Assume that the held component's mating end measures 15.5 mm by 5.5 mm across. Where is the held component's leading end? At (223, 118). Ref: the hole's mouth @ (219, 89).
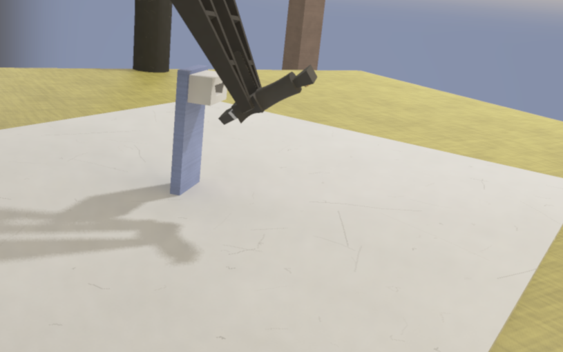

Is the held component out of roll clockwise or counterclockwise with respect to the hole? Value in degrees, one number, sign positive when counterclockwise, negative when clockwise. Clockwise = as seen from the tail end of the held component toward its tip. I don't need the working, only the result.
9
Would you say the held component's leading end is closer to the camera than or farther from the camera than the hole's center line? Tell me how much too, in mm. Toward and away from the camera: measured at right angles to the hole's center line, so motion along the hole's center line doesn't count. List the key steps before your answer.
Tip at (223, 118), hole at (219, 89)
Gap along the axis ≈ 12.0 mm
Pushed straight in, it lands at (204, 115)
Its miss has a component of 11.0 px closer to the camera
Scale that way ≈ 0.57 px/mm
Offset = 11.0 / 0.57 = 19.3 mm
Final answer: closer, 19.3 mm
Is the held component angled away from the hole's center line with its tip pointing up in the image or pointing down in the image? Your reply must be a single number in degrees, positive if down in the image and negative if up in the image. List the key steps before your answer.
Tip at (223, 118)
50 mm back along its center line: (298, 80)
If it were straight, that would be at (307, 131)
The difference has a component of 49.0 px up in the image
At about 1.81 px/mm, that's 49.0 / 1.81 = 27.1 mm
Its tail end leans asin(27.1 / 50) = 33° that way, so its tip points down in the image
Final answer: 33
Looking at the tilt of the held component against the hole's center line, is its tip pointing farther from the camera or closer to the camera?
farther
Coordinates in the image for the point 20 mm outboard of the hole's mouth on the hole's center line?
(250, 93)
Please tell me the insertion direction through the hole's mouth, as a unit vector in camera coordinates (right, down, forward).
[-0.95, -0.16, 0.26]
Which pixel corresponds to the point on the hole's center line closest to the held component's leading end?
(238, 91)
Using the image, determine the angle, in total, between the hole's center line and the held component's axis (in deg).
34°
